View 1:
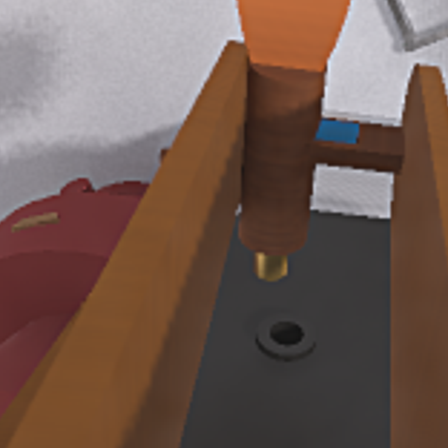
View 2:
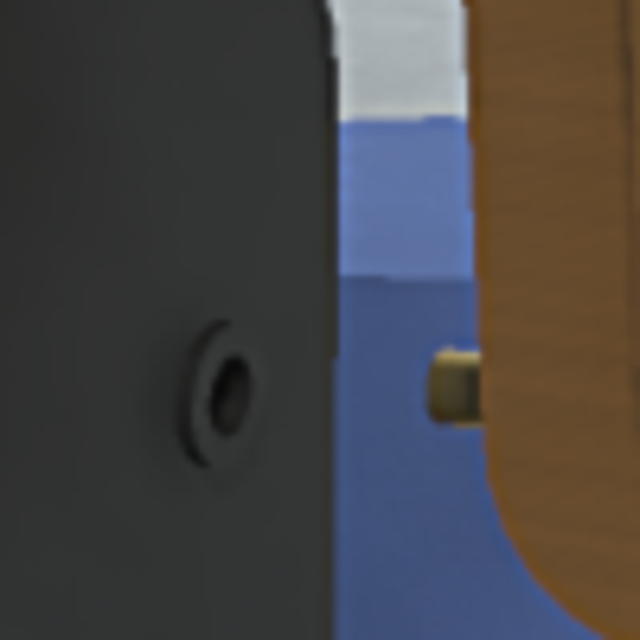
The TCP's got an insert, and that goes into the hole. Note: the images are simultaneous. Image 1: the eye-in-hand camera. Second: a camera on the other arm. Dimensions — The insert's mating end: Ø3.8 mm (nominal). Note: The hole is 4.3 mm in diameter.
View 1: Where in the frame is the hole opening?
(286, 333)
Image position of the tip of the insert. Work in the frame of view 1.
(269, 270)
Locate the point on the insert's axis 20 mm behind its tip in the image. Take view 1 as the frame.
(282, 125)
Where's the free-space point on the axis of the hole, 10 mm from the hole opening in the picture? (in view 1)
(293, 270)
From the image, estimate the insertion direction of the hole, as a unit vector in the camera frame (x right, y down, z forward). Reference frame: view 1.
[-0.12, 0.85, 0.51]
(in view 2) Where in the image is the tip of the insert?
(441, 387)
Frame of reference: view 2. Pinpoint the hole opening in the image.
(230, 396)
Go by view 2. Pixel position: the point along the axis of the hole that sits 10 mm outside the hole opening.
(403, 424)
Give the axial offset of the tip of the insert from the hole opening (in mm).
10.7
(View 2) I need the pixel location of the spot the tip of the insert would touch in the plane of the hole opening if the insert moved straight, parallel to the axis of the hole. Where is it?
(257, 359)
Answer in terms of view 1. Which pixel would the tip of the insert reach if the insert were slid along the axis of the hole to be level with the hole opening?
(263, 337)
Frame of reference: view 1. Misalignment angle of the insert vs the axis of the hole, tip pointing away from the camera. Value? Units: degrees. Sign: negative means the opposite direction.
+3
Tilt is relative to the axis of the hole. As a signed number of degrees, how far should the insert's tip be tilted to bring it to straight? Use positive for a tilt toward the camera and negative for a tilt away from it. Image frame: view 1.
+3°
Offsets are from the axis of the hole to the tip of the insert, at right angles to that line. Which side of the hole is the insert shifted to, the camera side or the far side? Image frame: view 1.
The camera side, 1.2 mm.
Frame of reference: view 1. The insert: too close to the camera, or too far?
Too close
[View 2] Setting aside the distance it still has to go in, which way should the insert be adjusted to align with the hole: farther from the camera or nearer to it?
Nearer
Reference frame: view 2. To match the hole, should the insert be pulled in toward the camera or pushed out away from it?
Pulled in
